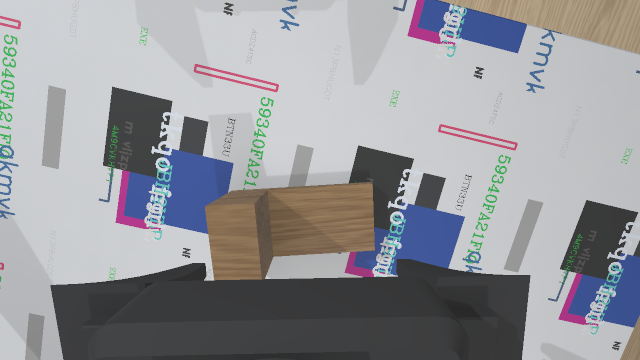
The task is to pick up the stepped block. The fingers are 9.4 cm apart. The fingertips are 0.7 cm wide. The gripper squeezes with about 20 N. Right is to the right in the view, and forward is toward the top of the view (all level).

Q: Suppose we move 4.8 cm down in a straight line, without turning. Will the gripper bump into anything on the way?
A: Yes.
